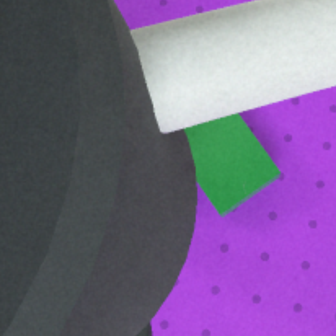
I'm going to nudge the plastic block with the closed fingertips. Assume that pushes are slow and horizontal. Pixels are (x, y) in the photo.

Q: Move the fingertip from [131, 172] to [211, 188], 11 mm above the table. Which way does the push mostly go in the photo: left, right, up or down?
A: right

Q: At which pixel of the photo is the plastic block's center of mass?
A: [220, 152]

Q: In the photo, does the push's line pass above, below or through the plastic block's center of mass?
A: Below it

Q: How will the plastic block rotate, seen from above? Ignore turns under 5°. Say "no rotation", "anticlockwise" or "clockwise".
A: anticlockwise
